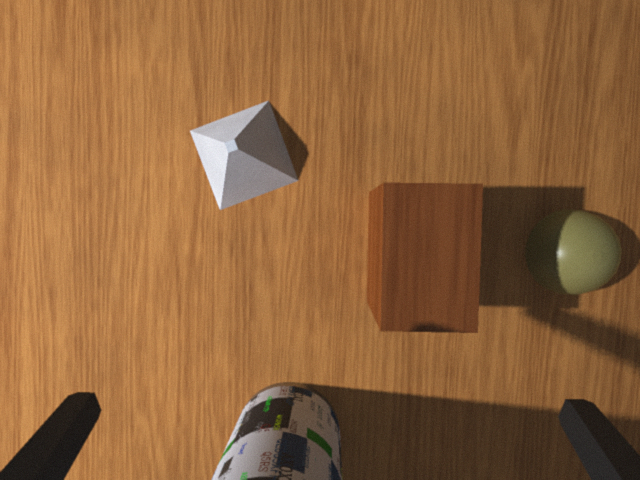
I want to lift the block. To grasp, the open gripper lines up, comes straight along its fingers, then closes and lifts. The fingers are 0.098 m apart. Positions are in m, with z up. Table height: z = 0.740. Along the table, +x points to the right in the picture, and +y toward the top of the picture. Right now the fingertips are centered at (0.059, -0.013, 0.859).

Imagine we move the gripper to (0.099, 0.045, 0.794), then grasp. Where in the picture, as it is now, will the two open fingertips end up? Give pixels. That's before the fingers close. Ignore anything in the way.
(303, 165) and (573, 166)

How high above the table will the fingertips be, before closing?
0.054 m

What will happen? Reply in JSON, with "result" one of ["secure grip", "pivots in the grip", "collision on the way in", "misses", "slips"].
{"result": "misses"}
